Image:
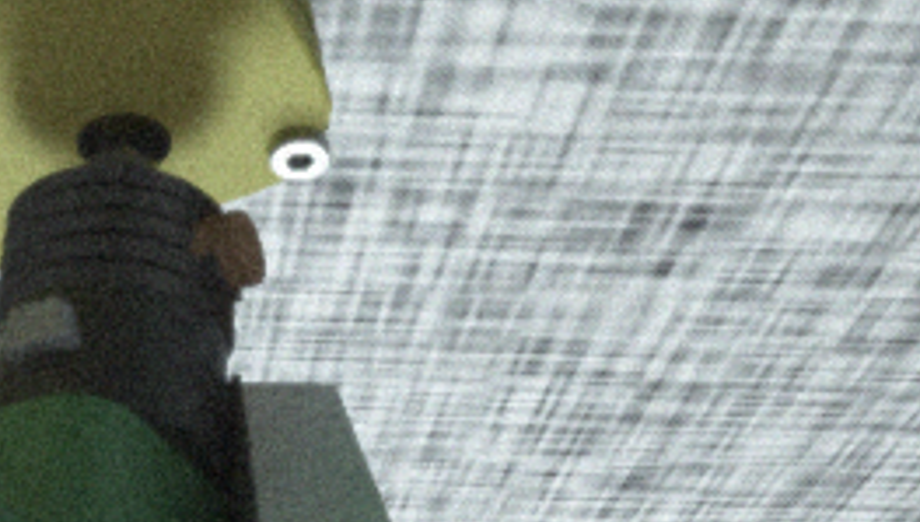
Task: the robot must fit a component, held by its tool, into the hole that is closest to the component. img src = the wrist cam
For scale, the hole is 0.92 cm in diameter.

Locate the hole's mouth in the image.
(124, 144)
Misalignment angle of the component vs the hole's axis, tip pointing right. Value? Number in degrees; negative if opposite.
3
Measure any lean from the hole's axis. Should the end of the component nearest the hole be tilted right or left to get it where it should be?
left
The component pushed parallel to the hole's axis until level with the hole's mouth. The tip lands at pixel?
(121, 157)
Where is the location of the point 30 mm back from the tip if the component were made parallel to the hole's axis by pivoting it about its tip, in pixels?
(123, 517)
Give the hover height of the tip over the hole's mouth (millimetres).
2 mm
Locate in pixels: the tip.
(121, 171)
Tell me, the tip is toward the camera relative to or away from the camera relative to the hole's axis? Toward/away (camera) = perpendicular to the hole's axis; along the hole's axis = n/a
Away
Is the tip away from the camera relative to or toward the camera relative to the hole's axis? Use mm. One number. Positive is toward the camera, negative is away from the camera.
-2
